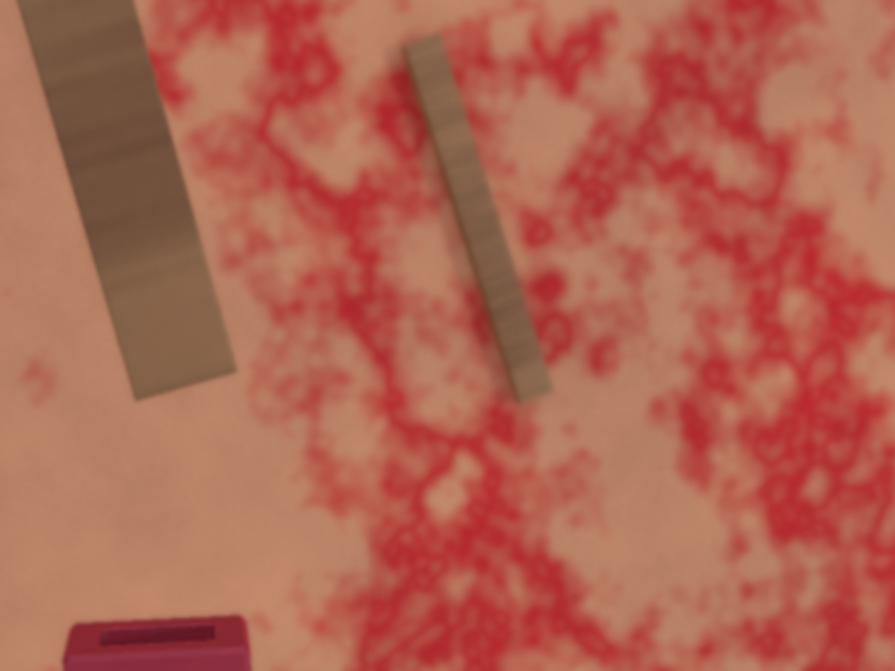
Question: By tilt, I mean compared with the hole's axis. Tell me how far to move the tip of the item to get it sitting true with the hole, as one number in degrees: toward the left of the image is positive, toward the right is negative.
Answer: 13°
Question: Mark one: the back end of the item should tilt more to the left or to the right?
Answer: right
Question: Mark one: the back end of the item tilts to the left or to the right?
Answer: left
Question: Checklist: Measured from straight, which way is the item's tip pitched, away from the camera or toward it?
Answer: The tip is pitched 6° toward the camera.
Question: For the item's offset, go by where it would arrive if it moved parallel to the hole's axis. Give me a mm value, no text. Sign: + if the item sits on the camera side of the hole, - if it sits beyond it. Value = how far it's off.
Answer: -6.2
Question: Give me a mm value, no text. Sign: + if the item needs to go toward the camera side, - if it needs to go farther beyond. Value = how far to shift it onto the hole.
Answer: 6.2
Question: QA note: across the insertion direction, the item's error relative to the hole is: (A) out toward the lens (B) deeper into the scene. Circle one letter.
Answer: B
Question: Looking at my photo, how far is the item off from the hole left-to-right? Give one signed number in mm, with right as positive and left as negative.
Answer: +3.1 mm
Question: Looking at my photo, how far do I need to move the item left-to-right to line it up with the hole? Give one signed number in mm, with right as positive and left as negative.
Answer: -3.1 mm
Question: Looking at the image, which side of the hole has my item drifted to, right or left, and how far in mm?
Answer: Right, 3.1 mm
